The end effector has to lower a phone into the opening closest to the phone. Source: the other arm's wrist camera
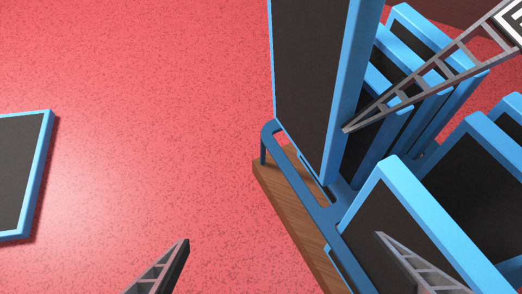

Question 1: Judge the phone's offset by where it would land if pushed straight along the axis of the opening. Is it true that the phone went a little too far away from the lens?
Yes
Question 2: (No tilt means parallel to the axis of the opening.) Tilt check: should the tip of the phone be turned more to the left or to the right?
left
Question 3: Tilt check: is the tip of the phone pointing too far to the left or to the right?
right
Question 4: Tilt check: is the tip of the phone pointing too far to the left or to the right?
right
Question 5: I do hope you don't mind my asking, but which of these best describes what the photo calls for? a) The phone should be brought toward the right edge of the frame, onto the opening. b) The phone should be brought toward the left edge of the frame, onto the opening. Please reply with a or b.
a
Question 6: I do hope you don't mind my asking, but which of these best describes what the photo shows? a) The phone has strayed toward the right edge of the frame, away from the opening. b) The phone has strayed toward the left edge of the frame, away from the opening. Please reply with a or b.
b
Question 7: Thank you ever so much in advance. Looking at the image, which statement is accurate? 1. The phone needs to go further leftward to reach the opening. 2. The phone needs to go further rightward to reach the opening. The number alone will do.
2
